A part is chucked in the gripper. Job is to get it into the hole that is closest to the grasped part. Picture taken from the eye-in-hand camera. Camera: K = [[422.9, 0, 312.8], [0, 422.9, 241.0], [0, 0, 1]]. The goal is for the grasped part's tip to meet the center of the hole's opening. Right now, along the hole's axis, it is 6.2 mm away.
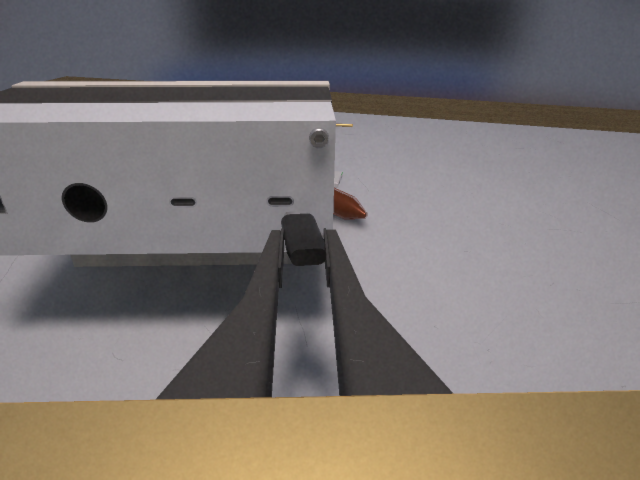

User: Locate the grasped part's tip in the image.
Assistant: (295, 214)
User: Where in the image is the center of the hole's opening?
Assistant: (280, 201)
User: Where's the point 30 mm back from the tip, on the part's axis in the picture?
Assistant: (306, 249)
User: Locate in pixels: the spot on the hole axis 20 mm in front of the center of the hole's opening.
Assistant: (277, 228)
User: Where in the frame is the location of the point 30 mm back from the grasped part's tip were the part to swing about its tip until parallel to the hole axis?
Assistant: (294, 261)
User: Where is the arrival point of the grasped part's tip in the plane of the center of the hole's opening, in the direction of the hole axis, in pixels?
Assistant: (296, 206)
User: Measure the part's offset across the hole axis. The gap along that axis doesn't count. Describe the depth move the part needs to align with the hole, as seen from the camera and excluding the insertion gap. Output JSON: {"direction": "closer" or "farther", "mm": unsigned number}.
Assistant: {"direction": "closer", "mm": 1.8}
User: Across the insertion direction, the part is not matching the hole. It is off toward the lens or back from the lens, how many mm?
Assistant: Back from the lens, 1.8 mm.
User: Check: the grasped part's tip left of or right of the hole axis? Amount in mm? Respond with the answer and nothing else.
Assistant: Right, 5.8 mm
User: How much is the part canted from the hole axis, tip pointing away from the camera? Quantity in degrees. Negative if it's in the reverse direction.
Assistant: +8
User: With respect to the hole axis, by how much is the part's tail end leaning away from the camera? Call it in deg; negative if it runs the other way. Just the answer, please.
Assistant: -8
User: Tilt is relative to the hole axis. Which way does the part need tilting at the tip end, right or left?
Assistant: Right
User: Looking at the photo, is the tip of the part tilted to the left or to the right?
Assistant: To the left.
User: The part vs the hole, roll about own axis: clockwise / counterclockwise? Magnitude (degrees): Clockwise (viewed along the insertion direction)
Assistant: 0 degrees
